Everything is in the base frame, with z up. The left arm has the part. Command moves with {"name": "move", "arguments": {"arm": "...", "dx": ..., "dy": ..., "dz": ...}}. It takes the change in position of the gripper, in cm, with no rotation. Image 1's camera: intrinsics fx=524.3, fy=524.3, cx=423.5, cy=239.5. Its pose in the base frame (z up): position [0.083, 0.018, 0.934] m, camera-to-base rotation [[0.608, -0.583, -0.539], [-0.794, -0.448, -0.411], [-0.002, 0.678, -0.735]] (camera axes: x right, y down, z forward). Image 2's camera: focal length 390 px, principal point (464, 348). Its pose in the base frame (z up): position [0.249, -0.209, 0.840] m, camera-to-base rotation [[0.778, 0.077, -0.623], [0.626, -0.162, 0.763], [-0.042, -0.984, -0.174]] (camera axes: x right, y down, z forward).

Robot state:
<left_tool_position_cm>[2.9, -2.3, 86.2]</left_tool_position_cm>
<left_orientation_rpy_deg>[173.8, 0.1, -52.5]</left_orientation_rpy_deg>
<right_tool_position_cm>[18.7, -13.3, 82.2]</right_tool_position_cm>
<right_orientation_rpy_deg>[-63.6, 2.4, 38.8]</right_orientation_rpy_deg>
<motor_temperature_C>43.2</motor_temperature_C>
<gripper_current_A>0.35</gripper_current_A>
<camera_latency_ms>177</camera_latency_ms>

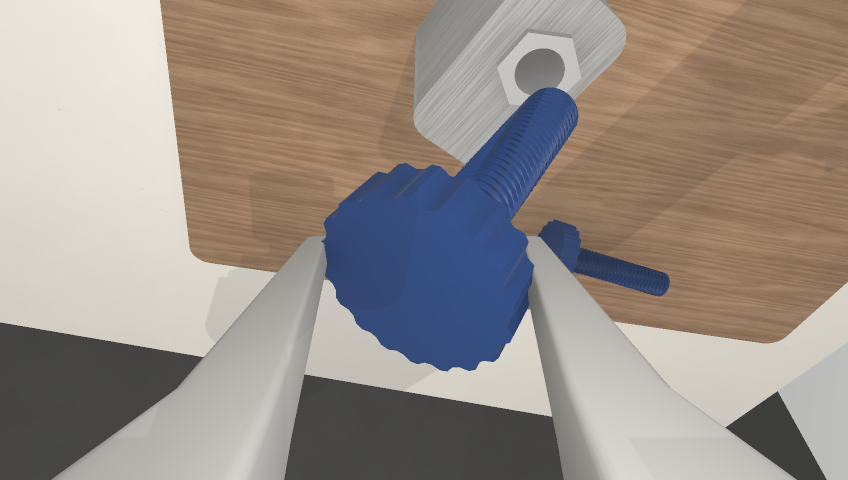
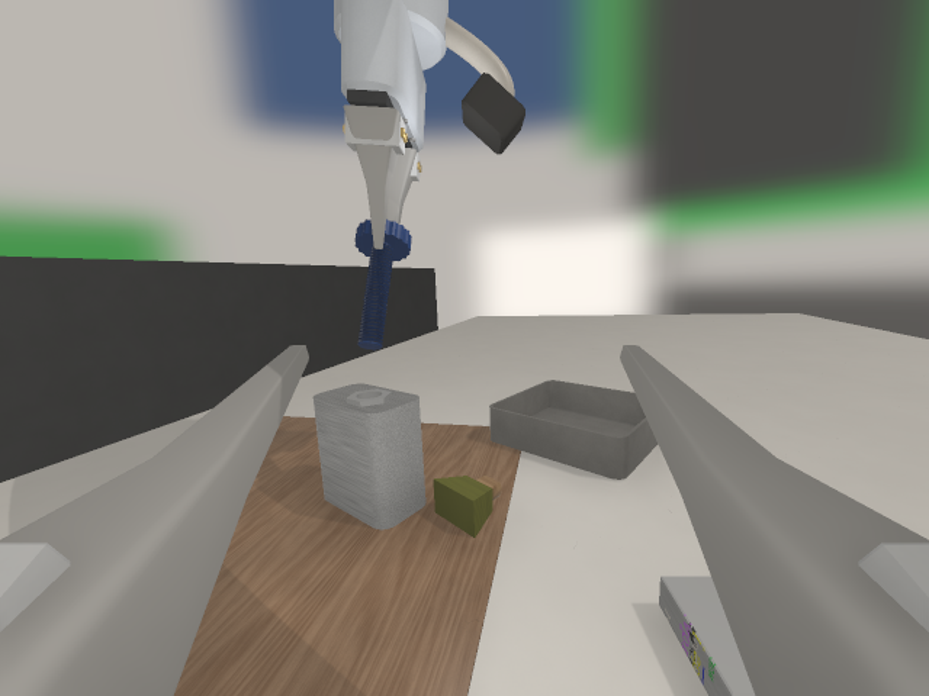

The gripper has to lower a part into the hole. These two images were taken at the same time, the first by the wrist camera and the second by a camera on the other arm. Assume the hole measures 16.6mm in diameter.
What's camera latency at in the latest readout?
177 ms

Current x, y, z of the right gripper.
[18.7, -13.3, 82.2]
